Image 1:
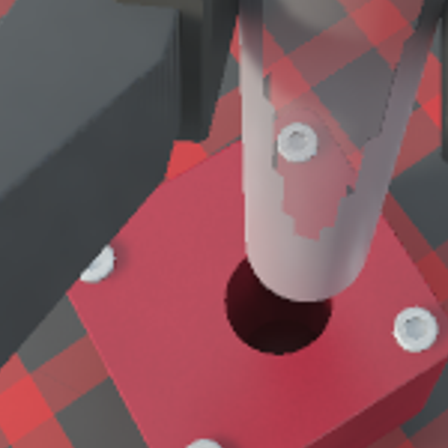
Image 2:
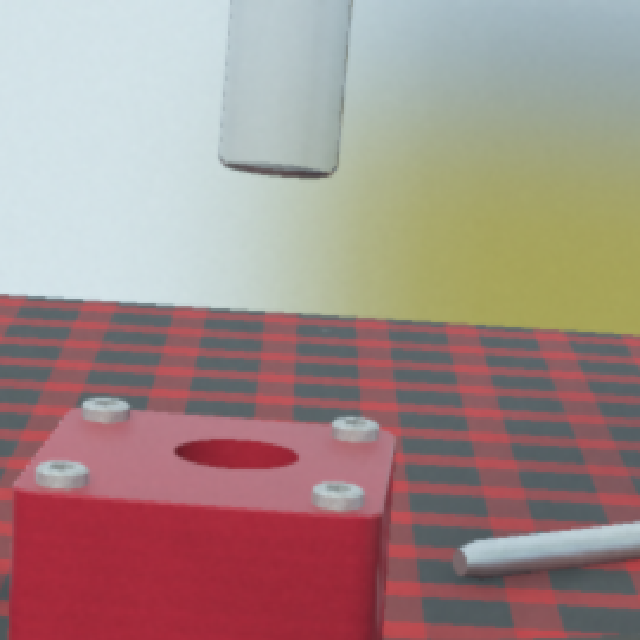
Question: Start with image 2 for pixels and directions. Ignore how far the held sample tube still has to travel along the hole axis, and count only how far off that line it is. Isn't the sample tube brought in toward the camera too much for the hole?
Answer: No
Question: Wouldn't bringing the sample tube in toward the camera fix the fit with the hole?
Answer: Yes
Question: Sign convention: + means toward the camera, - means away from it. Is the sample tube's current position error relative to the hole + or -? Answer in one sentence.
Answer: The error is -.
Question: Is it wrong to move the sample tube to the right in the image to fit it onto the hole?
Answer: Yes
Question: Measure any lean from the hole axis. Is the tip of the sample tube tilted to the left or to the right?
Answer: The tip is tilted to the left.
